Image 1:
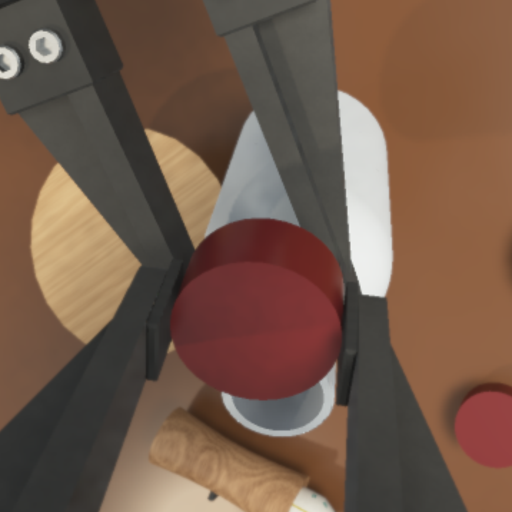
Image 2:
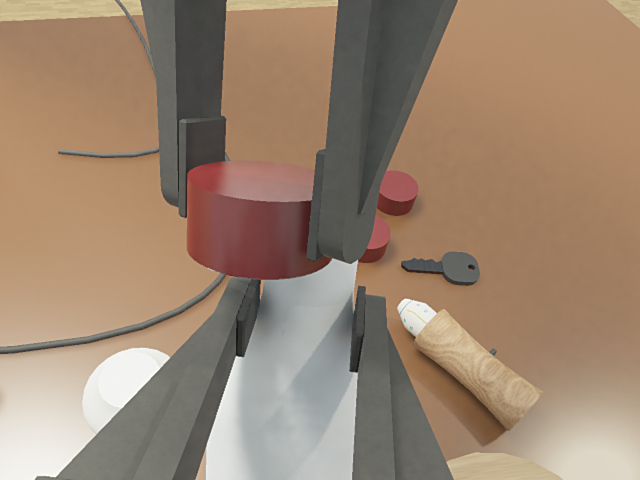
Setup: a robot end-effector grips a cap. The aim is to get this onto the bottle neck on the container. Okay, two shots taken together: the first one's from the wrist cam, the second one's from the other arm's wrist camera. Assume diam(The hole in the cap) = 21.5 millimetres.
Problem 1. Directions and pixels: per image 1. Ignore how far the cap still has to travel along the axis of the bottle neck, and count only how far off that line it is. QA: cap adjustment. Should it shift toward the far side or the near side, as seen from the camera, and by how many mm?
Far side, 23.8 mm
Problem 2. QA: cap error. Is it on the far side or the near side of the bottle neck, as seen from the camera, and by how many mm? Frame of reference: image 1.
Near side, 23.8 mm
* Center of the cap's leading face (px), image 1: (265, 285)
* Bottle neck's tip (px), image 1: (277, 396)
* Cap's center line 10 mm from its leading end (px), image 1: (257, 324)
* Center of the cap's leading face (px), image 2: (260, 249)
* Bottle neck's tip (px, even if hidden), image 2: (315, 221)
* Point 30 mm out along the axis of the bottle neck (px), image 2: (330, 73)
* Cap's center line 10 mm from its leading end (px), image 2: (264, 193)
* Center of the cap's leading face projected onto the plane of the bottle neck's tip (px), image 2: (260, 259)
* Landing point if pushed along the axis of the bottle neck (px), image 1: (266, 279)
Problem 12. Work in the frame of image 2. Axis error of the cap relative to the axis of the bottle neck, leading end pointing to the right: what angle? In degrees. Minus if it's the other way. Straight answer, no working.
0.0
